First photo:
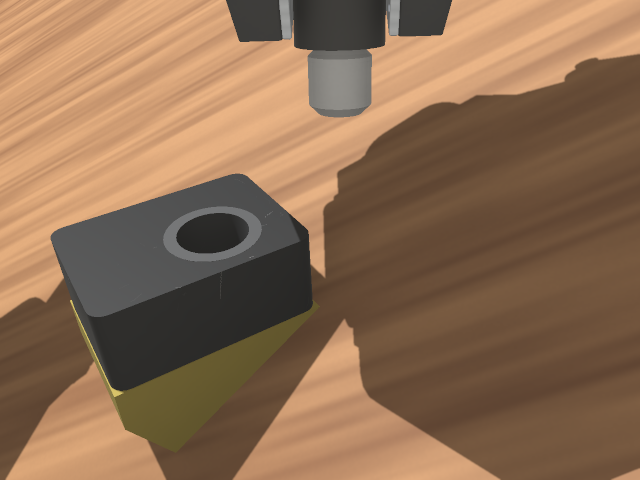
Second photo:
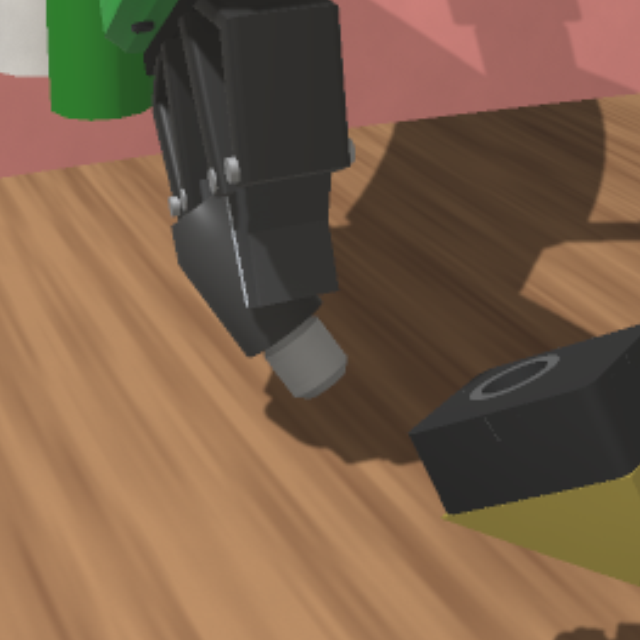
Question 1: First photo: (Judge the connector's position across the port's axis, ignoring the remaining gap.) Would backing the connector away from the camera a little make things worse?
Yes

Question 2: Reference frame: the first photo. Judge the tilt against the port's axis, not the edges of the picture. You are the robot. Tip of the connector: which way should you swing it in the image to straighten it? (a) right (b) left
a

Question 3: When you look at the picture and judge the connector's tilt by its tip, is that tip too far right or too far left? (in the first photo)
The tip is too far left.

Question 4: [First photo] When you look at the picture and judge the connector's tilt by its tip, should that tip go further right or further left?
The tip should go further right.

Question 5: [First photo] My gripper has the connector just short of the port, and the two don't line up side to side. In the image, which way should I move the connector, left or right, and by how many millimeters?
Left, 27.8 mm

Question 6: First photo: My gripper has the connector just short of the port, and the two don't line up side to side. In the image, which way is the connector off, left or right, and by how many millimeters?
Right, 27.8 mm

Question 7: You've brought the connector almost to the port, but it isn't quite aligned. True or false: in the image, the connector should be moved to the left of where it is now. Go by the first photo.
True

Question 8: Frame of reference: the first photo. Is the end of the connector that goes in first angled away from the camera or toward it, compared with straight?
toward
